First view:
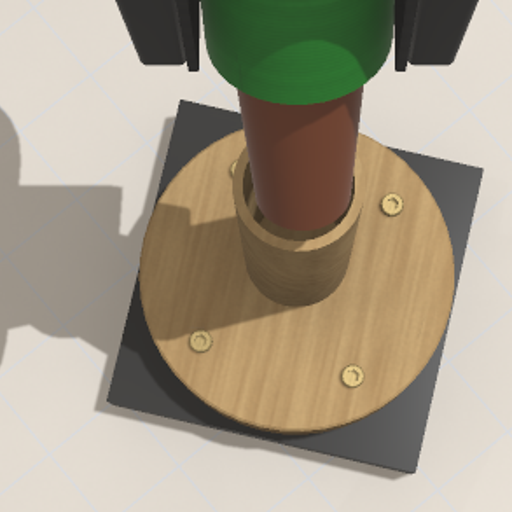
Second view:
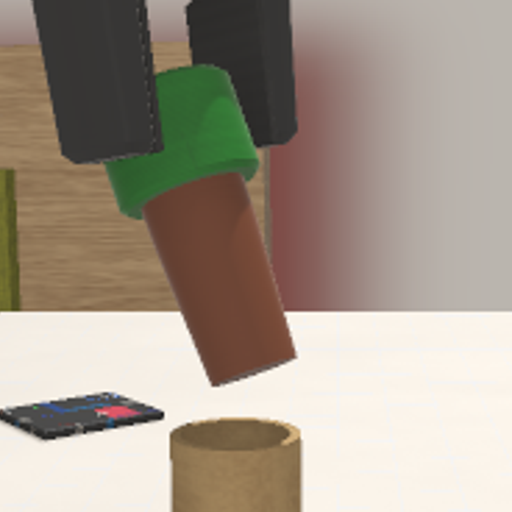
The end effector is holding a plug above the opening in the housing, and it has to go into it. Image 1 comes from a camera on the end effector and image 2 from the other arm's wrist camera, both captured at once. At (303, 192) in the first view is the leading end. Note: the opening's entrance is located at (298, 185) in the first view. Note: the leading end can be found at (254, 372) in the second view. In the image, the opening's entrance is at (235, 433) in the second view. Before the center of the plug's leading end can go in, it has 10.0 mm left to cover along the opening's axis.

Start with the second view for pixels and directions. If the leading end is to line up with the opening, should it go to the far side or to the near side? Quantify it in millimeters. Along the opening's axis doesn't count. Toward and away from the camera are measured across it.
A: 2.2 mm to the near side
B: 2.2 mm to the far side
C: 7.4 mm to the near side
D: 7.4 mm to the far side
B
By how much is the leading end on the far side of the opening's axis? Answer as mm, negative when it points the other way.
-2.2
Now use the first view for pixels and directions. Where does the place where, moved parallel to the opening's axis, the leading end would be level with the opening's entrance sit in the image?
(302, 209)
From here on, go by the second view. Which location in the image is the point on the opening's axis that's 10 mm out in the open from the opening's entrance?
(234, 369)
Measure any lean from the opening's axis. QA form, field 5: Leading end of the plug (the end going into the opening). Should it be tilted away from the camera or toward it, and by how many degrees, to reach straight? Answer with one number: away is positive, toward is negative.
16.3°
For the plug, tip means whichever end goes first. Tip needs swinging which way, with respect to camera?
Away from the camera.
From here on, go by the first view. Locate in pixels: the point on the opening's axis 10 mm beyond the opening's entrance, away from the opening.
(299, 166)
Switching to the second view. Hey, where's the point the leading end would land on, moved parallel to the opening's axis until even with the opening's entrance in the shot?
(255, 436)
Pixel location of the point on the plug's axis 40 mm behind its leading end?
(168, 126)
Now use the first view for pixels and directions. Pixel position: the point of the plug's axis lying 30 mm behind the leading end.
(298, 32)
